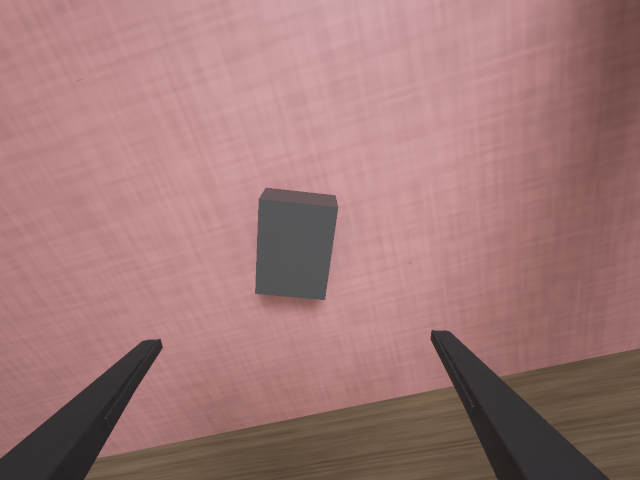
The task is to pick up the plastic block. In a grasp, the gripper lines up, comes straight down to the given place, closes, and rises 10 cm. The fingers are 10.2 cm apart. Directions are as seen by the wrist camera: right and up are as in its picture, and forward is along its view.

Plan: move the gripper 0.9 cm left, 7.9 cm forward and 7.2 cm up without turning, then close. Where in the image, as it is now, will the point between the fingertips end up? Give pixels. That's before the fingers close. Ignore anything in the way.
(291, 185)

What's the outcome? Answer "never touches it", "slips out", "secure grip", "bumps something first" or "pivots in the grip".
slips out
